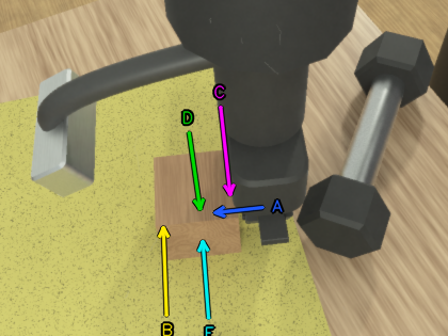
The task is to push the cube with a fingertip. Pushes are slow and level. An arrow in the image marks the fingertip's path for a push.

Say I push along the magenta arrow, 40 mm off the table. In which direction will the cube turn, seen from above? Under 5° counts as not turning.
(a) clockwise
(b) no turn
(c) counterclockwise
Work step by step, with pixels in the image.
The push goes from [220, 107] to [230, 194].
In the image, it goes mostly down.
The center of mass is at [198, 205]. Projected to the push's height, it's at [195, 193].
The push's line passes right of the center of mass.
Pushing down, right of the center of mass, turns it clockwise.
Answer: a
